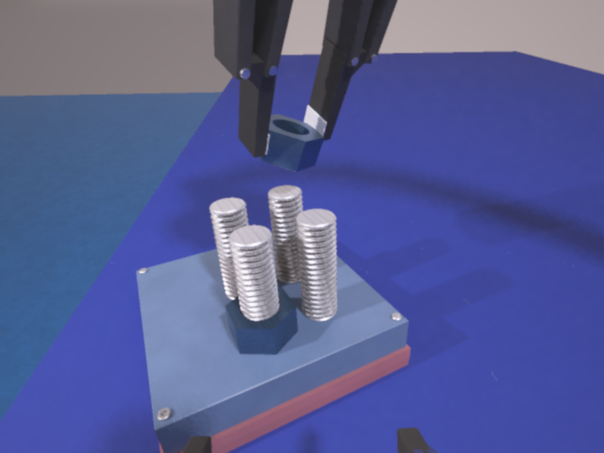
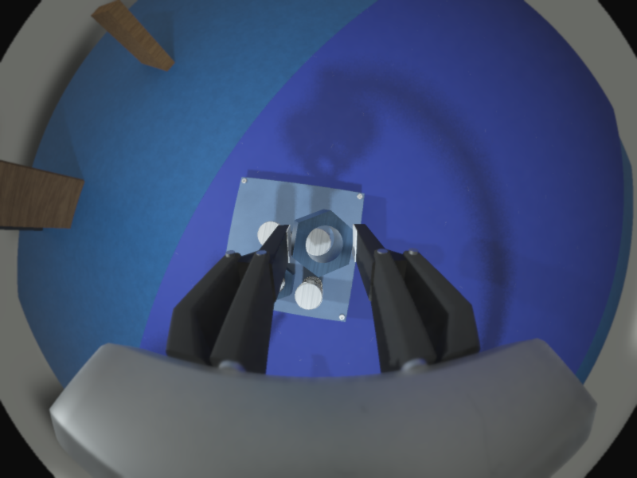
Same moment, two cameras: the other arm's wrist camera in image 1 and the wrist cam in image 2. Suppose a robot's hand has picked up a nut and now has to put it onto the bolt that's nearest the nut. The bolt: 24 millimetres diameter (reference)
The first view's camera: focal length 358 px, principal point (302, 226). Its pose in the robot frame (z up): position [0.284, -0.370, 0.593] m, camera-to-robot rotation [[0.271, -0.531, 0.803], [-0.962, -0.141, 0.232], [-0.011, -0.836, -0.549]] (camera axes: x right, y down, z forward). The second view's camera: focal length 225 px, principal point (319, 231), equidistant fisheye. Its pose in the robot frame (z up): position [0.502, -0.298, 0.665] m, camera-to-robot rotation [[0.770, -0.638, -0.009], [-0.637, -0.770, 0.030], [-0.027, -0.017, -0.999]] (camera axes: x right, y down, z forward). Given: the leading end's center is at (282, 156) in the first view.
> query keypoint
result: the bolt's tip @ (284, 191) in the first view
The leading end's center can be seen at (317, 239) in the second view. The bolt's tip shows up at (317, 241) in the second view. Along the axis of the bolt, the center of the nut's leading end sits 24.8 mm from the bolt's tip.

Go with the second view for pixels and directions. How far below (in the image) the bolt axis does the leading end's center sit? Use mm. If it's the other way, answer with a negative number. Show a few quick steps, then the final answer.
Leading end at (317, 239), bolt at (317, 241)
Gap along the axis ≈ 24.8 mm
Pushed straight on, it lands at (318, 241)
Its miss has a component of 0.1 px up in the image
Scale that way ≈ 1.19 px/mm
Offset = 0.1 / 1.19 = 0.1 mm
Final answer: -0.1
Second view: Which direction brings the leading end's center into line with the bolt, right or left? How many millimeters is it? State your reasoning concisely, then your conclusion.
Leading end at (317, 239), bolt at (317, 241)
Gap along the axis ≈ 24.8 mm
Pushed straight on, it lands at (318, 241)
Its miss has a component of 1.2 px right
Scale that way ≈ 1.19 px/mm
Offset = 1.2 / 1.19 = 1.0 mm
Final answer: 1.0 mm left
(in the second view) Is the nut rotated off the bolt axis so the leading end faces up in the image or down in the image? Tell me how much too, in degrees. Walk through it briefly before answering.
Leading end at (317, 239)
20 mm back along its center line: (324, 244)
If it were straight, that would be at (317, 236)
The difference has a component of 7.8 px down in the image
At about 1.56 px/mm, that's 7.8 / 1.56 = 5.0 mm
Its rear end leans asin(5.0 / 20) = 14° that way, so its leading end points up in the image
Final answer: 14 degrees up
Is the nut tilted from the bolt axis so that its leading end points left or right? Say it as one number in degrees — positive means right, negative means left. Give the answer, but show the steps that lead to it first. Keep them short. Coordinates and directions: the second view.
Leading end at (317, 239)
20 mm back along its center line: (324, 244)
If it were straight, that would be at (317, 236)
The difference has a component of 7.3 px right
At about 1.56 px/mm, that's 7.3 / 1.56 = 4.7 mm
Its rear end leans asin(4.7 / 20) = 14° that way, so its leading end points left
Final answer: -14
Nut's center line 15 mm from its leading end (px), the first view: (288, 134)
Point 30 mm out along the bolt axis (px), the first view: (281, 148)
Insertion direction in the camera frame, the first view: [0.06, 0.88, 0.47]
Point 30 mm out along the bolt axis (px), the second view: (316, 238)
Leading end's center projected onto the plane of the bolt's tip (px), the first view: (285, 190)
